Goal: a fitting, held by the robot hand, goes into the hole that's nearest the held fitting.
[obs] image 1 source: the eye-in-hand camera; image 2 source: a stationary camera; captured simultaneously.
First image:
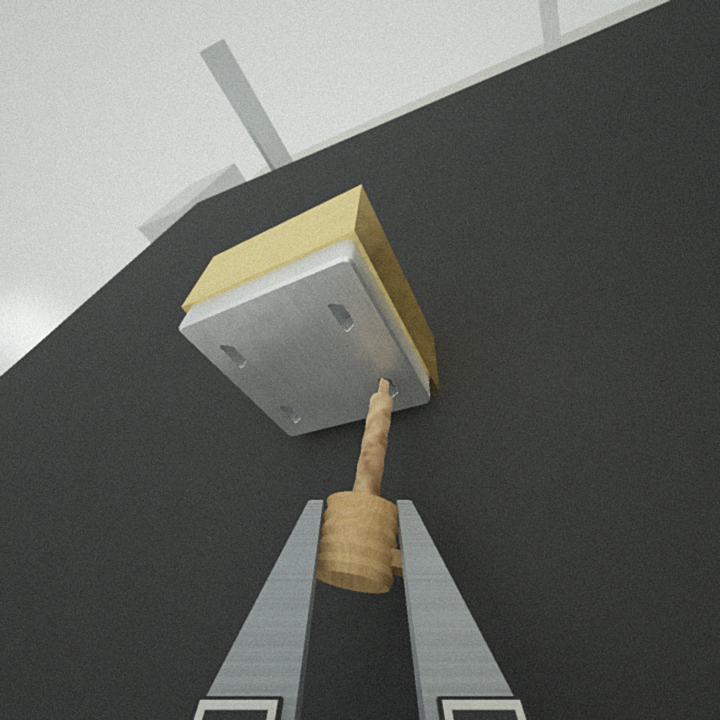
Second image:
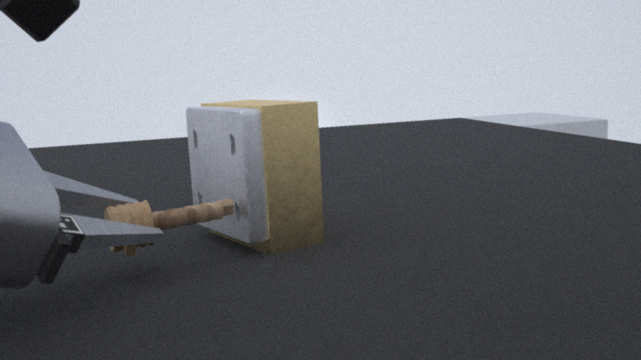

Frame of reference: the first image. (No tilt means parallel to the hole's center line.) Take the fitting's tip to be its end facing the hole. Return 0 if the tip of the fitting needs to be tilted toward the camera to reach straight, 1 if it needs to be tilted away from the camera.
1
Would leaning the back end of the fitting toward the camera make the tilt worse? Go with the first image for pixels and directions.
No
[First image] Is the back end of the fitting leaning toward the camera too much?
No
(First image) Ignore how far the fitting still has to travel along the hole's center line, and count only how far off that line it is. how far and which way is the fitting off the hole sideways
2 mm left
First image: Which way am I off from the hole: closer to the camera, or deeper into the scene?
Closer to the camera.
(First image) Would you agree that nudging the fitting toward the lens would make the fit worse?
Yes
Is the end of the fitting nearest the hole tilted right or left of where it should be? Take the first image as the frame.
right
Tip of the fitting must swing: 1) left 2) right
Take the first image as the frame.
1
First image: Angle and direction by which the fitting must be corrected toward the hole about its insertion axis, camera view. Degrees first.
29° counterclockwise
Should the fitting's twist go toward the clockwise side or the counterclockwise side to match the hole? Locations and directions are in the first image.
counterclockwise
